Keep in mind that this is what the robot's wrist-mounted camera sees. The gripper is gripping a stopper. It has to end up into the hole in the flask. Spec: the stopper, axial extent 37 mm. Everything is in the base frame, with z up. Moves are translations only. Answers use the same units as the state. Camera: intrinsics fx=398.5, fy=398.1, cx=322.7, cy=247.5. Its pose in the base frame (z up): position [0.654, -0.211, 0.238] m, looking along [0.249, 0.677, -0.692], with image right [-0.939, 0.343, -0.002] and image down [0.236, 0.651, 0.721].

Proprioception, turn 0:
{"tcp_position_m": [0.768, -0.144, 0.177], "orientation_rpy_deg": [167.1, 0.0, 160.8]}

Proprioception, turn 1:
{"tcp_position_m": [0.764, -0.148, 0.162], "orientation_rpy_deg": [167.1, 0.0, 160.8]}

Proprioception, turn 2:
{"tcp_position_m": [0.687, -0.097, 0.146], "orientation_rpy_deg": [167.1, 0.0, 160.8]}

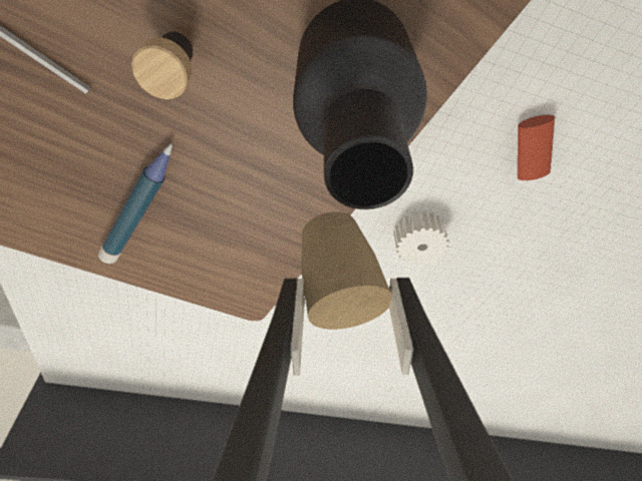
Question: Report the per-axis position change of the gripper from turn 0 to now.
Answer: [-0.081, 0.047, -0.031]
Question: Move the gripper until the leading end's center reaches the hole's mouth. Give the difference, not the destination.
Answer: [-0.022, -0.016, -0.007]
